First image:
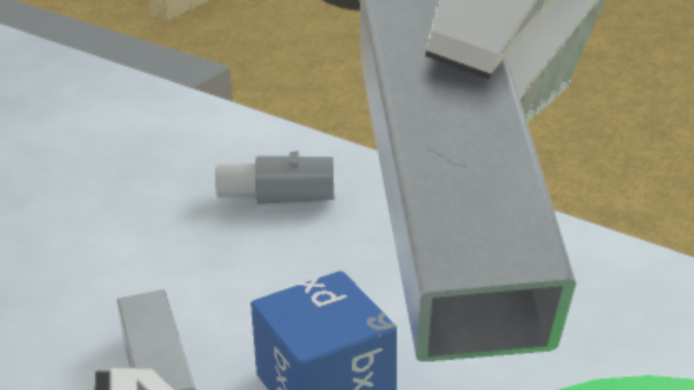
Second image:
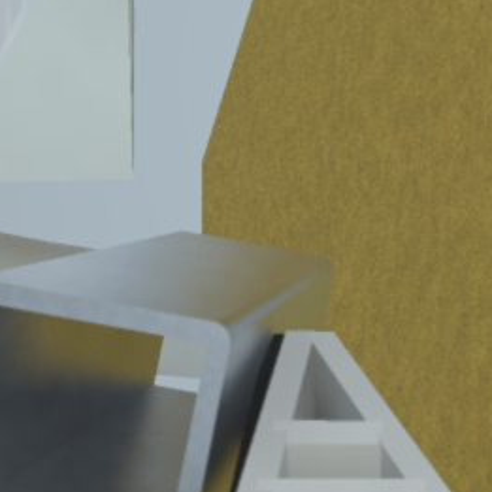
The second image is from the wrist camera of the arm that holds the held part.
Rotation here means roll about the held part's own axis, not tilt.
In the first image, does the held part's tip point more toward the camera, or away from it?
toward

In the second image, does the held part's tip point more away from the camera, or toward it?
away

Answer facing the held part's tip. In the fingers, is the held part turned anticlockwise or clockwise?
anticlockwise
